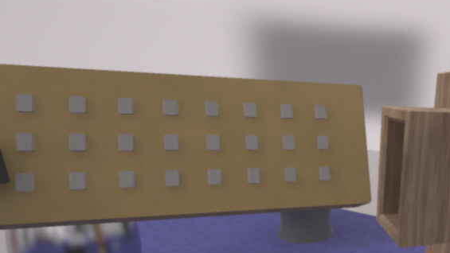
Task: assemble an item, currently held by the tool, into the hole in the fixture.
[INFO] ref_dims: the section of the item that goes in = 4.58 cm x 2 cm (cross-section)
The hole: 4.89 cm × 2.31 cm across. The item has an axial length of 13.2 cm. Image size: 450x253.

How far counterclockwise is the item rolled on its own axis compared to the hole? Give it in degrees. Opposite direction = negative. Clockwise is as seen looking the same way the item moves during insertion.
24

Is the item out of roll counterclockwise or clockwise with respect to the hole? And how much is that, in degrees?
24 degrees counterclockwise

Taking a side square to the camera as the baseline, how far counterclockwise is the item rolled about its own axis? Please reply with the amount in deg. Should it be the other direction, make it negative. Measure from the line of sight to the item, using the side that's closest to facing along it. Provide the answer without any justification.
14

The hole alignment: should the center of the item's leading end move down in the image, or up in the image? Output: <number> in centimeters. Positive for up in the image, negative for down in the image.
-1.1

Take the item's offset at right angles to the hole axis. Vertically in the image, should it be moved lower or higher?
Lower

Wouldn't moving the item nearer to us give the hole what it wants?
No

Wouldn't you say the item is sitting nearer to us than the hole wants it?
Yes
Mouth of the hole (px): (390, 174)
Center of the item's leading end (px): (360, 149)
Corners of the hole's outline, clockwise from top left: (385, 118), (403, 124), (395, 231), (379, 214)
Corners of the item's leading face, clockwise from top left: (362, 88), (371, 200), (359, 205), (351, 105)
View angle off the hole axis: 69 degrees
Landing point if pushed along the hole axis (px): (402, 149)
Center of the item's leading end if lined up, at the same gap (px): (352, 175)
